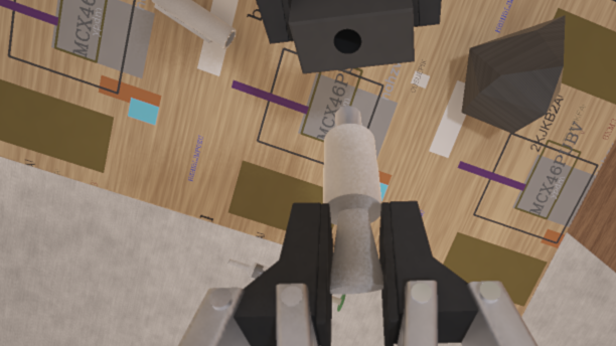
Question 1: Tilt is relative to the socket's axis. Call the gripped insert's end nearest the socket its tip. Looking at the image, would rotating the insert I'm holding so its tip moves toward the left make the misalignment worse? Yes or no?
Yes

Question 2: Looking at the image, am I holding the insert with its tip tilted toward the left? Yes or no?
Yes

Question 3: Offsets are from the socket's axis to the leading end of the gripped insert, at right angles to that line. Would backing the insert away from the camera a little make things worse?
Yes
